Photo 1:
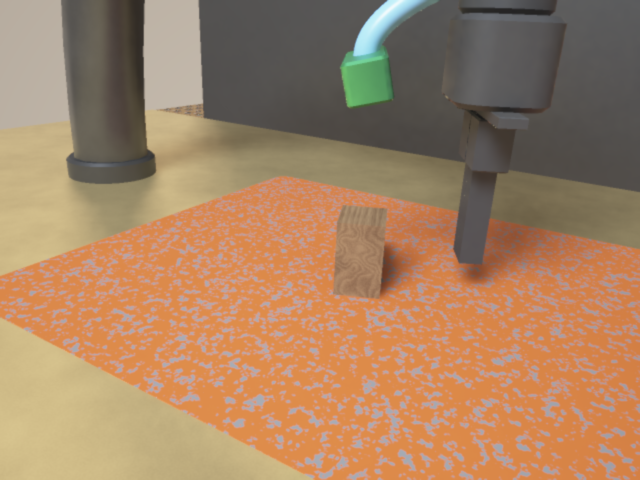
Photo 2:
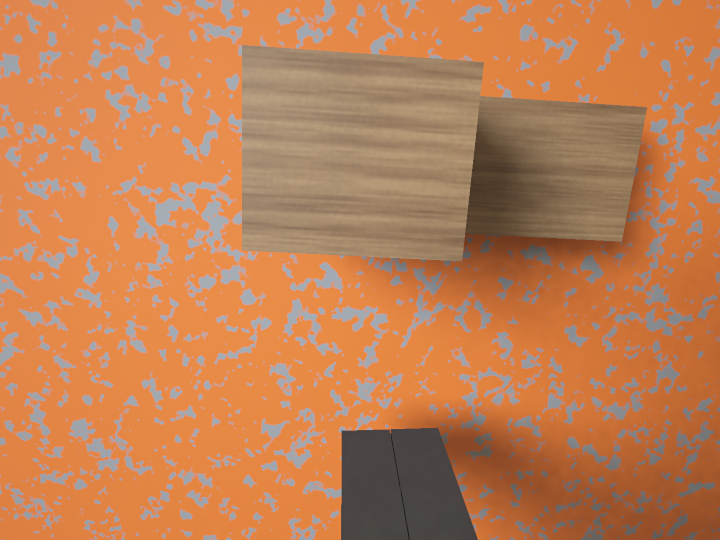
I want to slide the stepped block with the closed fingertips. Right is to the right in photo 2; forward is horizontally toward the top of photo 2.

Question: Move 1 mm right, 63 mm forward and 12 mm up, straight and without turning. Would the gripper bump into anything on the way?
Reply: Yes
